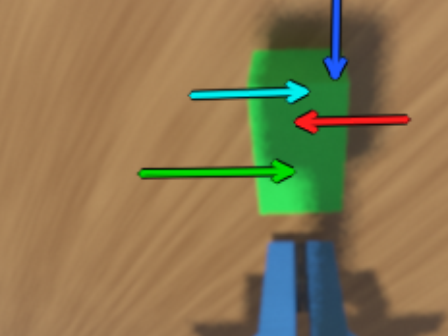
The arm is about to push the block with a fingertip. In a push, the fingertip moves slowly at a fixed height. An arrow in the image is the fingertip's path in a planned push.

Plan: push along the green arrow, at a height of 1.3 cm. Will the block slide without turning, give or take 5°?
No.
